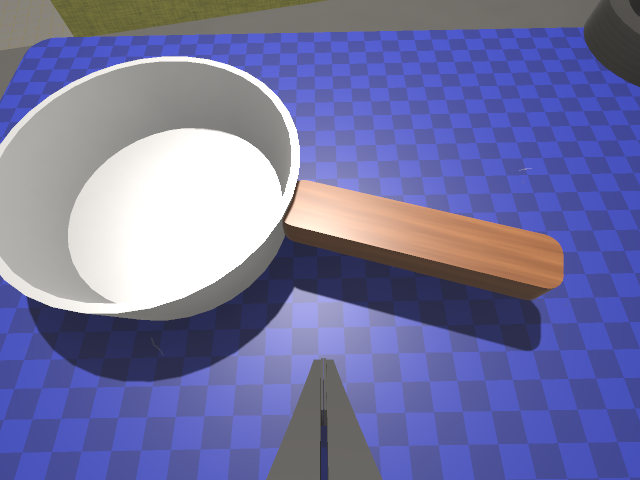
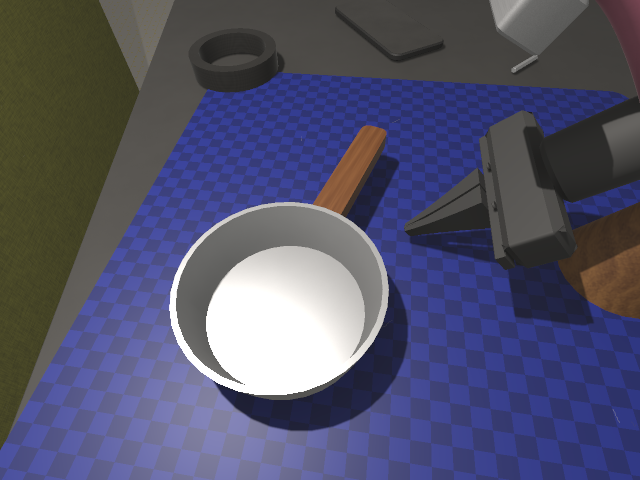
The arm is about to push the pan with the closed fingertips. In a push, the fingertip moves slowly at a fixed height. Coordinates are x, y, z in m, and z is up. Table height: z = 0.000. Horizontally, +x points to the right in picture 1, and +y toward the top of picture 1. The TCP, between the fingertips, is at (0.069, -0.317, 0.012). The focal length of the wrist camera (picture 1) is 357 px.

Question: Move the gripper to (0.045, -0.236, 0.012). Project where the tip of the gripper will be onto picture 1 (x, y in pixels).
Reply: (273, 190)

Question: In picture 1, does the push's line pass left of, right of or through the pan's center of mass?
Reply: Right of it

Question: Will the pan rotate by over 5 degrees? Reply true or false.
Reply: true

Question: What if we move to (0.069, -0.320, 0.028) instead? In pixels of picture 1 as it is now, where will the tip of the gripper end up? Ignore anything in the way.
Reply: (323, 368)

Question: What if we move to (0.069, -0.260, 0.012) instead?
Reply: (323, 234)
